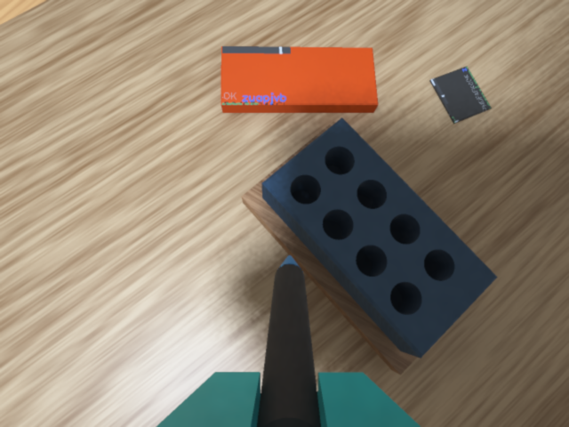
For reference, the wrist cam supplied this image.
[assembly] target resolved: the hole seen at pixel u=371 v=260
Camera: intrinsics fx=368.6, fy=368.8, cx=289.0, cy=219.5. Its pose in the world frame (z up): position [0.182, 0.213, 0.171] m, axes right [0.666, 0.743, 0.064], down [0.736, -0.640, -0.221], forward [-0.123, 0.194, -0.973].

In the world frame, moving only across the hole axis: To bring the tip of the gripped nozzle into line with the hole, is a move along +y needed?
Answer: yes
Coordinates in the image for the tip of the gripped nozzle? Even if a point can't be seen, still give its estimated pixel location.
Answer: [289, 257]
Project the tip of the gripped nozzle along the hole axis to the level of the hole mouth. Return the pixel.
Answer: [289, 258]
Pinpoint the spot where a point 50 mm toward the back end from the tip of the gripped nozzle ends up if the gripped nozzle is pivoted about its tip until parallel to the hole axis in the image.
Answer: [303, 232]
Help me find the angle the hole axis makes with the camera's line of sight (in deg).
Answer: 17°
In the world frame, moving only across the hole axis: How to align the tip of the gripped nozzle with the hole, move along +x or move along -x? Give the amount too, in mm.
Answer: +x, 21.3 mm
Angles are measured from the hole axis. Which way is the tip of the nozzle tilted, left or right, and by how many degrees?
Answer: Right, 3 degrees
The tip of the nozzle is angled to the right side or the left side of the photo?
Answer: It is angled to the right side.
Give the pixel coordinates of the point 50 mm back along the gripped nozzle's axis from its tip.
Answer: [289, 320]
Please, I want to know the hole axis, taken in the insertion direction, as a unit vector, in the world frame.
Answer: [0.00, 0.00, -1.00]
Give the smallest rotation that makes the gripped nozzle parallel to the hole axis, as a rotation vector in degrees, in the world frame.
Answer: [-19, -15, 0]
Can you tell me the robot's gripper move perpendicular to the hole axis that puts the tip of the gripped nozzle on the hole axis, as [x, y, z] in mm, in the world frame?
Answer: [21.3, 23.0, 0.0]
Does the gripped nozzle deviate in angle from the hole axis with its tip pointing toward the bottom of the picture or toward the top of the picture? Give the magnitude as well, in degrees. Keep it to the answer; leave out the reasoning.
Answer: up, 24°
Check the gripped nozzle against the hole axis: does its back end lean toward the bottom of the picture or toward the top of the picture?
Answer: down
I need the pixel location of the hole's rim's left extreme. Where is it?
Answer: [355, 260]
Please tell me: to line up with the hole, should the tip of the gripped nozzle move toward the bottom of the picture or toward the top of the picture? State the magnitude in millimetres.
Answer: down, 0.6 mm
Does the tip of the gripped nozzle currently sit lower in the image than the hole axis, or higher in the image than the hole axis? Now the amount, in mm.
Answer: higher, 0.6 mm
